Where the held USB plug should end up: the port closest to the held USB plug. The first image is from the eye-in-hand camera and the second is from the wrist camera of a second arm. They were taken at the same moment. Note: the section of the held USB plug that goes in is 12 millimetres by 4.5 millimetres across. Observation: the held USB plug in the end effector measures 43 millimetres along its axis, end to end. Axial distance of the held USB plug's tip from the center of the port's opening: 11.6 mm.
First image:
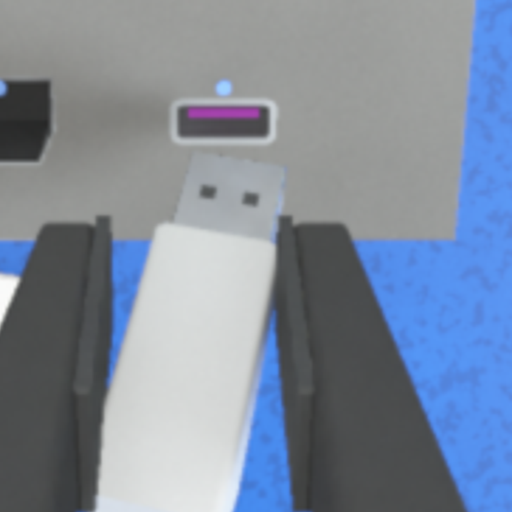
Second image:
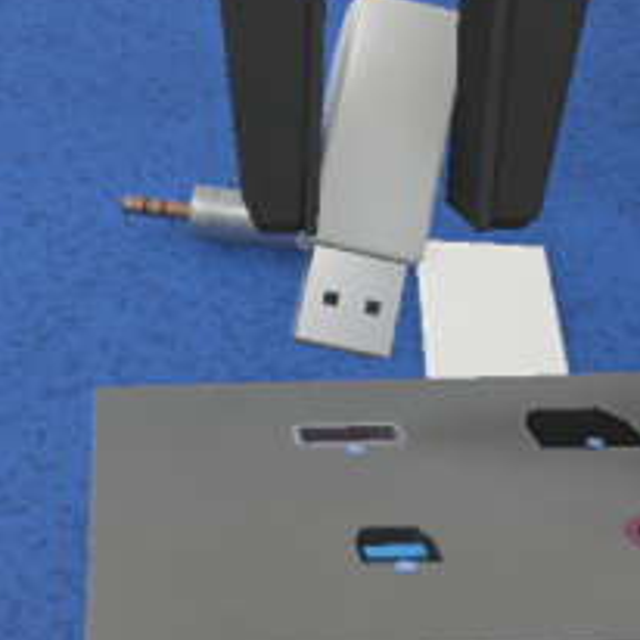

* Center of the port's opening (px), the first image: [223, 121]
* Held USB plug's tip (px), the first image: [239, 168]
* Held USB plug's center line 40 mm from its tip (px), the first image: [160, 491]
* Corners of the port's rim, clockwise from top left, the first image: [177, 105], [270, 105], [269, 137], [177, 137]
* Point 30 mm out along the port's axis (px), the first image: [229, 256]
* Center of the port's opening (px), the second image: [348, 434]
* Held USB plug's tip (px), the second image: [338, 349]
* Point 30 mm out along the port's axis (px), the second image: [359, 203]
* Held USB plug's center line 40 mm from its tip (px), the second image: [400, 37]
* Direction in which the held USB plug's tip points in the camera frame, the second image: [-0.20, 0.98, -0.03]
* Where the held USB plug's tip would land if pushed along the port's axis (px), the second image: [335, 434]
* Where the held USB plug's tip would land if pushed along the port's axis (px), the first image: [236, 122]
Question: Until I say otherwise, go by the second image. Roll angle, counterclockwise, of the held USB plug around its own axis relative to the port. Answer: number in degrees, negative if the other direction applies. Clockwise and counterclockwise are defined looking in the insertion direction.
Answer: 0.0
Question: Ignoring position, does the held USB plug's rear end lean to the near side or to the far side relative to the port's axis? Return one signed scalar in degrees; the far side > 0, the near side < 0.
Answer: 25.6
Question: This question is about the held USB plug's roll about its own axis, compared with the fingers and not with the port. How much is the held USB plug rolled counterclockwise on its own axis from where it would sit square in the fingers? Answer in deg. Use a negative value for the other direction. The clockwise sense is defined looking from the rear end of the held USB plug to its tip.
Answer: 2.8
